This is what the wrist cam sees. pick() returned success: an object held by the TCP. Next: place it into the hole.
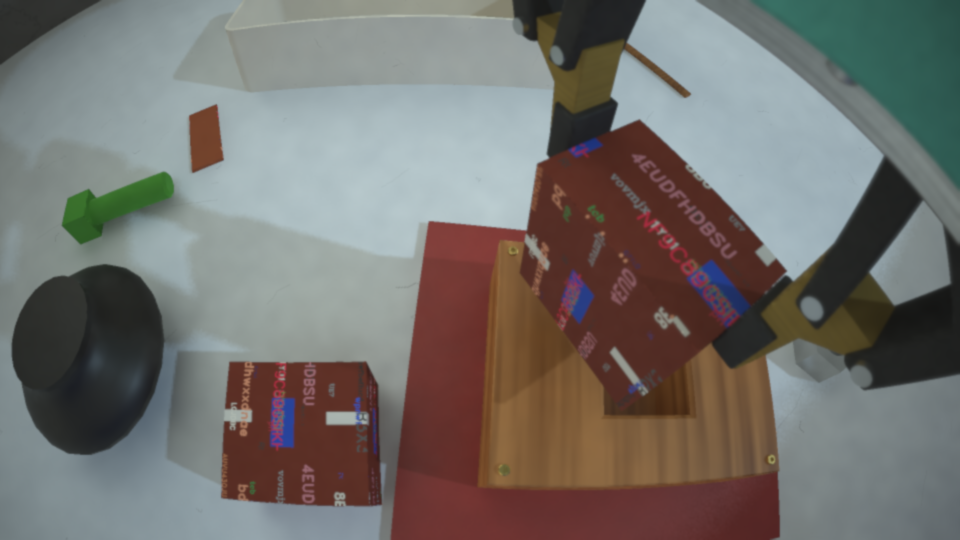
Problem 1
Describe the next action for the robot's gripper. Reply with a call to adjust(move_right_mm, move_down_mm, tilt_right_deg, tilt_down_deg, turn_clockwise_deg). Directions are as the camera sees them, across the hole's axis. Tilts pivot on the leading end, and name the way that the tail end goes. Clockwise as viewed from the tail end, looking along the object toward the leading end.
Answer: adjust(24.0, 2.3, 5, 1, 35)
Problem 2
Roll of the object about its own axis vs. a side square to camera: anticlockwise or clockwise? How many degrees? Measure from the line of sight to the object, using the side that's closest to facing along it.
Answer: 22 deg clockwise
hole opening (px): [646, 342]
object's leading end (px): [611, 312]
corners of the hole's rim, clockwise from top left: [598, 274], [677, 282], [692, 414], [605, 414]
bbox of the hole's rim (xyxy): [598, 274, 692, 414]
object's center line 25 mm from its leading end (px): [632, 276]
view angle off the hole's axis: 32 deg
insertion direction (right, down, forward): [-0.08, 0.48, 0.87]
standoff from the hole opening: 24.5 mm
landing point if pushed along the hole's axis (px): [589, 337]
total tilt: 5 deg
